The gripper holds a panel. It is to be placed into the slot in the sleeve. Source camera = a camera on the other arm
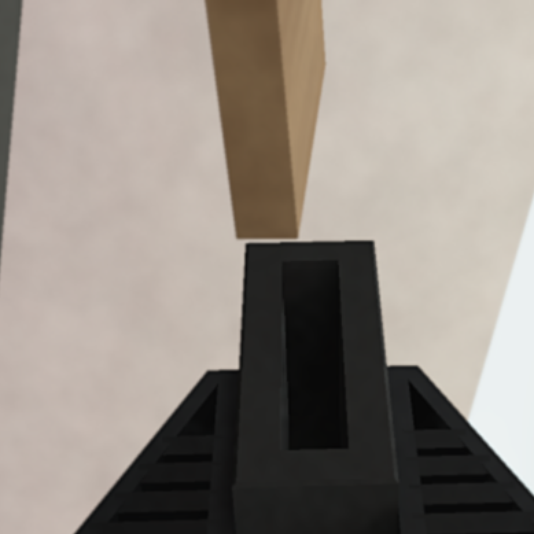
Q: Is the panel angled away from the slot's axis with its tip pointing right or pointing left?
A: right

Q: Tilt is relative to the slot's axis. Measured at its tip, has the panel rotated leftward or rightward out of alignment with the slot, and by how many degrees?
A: Rightward, 3°

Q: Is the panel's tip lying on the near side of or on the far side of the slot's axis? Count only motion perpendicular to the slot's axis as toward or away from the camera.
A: near side

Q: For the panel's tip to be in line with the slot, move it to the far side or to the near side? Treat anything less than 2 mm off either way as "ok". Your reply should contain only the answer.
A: far side

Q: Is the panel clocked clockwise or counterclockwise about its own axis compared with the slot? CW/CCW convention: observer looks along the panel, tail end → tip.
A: clockwise

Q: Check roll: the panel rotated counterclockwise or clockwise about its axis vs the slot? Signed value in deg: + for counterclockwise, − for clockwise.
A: -6

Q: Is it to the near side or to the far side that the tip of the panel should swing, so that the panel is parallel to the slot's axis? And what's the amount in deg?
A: 1 degree to the near side

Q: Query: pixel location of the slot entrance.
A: [312, 345]

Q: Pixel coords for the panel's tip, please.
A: [285, 144]

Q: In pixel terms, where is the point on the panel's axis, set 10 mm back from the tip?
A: [276, 44]

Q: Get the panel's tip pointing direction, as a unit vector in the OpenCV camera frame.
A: [0.05, 0.76, 0.65]

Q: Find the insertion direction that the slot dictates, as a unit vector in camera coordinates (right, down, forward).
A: [0.00, 0.78, 0.63]

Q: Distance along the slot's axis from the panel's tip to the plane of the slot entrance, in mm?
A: 26.1 mm

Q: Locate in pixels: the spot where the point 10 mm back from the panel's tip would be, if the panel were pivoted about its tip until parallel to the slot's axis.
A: [282, 42]

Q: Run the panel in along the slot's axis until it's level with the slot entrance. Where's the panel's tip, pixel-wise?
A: [293, 362]

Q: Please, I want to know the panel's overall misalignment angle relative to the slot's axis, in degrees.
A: 3
